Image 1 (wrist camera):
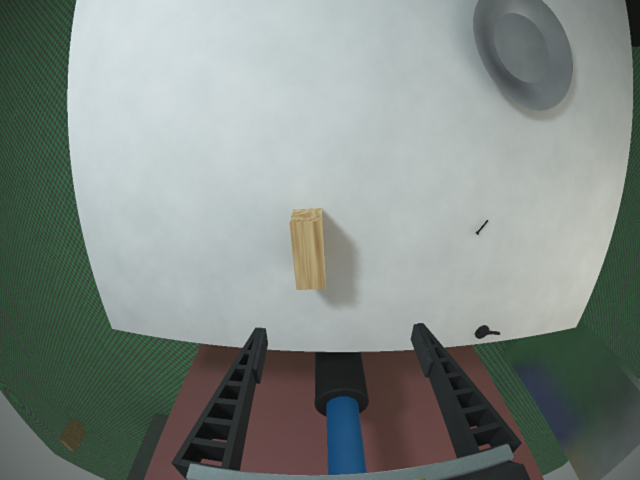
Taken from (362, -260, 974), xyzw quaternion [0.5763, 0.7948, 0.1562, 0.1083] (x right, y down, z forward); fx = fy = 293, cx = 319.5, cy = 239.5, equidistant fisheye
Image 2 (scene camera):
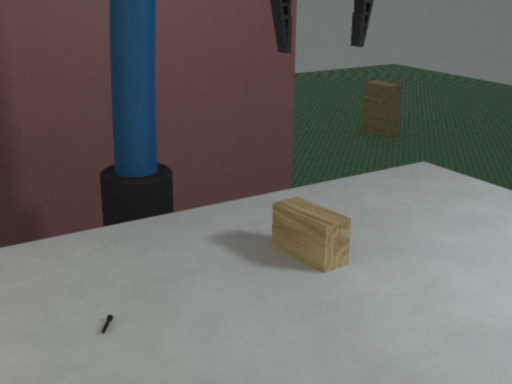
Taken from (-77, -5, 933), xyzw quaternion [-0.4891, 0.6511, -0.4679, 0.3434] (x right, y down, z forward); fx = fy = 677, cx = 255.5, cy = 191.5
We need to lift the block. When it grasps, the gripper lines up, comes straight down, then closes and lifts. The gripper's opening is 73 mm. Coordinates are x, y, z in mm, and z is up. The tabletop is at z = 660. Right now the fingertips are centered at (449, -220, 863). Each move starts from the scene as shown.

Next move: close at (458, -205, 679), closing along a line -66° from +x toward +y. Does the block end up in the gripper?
No.

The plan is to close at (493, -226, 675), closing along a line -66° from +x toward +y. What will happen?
It's held firmly, and lifts cleanly.

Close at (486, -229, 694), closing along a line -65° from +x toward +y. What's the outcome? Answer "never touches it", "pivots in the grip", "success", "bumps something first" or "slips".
success

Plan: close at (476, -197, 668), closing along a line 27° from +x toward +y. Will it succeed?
No.

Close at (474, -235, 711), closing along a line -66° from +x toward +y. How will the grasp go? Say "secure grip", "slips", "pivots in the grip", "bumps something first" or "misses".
misses

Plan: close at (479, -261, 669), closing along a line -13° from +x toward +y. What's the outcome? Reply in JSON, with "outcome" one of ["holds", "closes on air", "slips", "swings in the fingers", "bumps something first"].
{"outcome": "slips"}

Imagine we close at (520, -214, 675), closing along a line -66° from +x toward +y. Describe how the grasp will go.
It's held firmly, and lifts cleanly.
